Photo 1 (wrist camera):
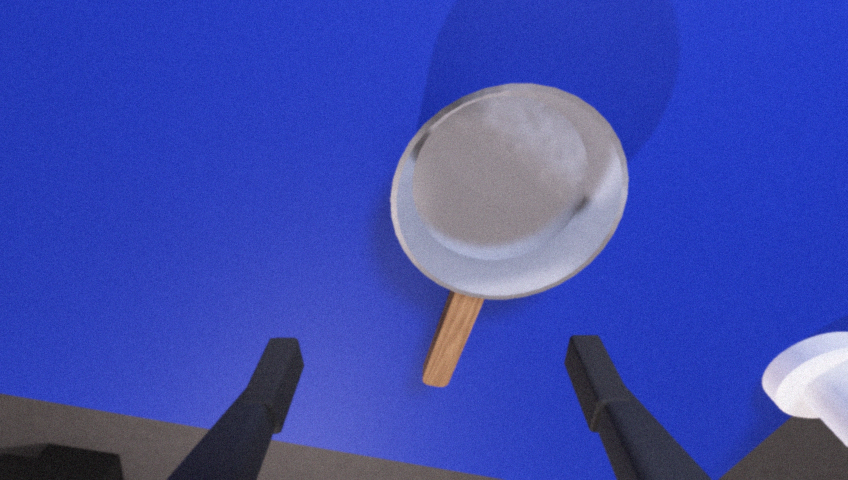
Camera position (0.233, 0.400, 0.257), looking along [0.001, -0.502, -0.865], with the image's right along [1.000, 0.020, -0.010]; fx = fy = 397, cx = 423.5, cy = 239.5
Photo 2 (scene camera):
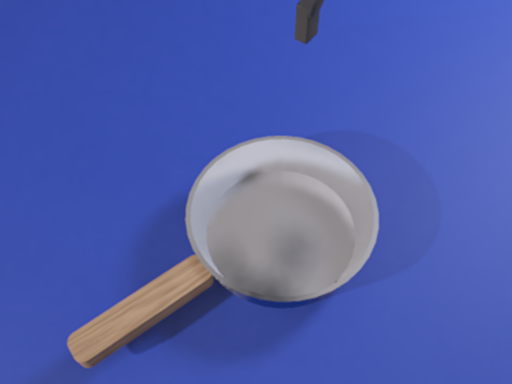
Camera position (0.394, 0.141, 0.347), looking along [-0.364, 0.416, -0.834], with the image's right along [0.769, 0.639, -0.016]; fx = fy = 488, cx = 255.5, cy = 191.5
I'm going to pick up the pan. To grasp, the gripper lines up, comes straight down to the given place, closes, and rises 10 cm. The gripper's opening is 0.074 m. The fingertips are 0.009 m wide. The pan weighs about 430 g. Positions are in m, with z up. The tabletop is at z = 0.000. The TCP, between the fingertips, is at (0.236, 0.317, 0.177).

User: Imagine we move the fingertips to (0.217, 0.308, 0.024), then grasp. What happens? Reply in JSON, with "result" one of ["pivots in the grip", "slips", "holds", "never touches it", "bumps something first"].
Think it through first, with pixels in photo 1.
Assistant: Open fingertips: (340, 180) and (458, 178)
Their height above the table: 0.024 m
Way in: clear.
The fingers overlap it by 0.013 m from their tips.
Width at the pads: 0.008 m
Once gripped, the pads press on it about 15° from head-on.
Weight: about 430 g
Center of mass: (497, 202), 0.068 m horizontally from the middle of where it's gripped
That's more twist than the pads can resist.
Answer: {"result": "pivots in the grip"}

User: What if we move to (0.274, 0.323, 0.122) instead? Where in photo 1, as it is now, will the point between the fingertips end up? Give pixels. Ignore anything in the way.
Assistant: (530, 238)

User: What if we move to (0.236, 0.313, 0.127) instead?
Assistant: (431, 266)
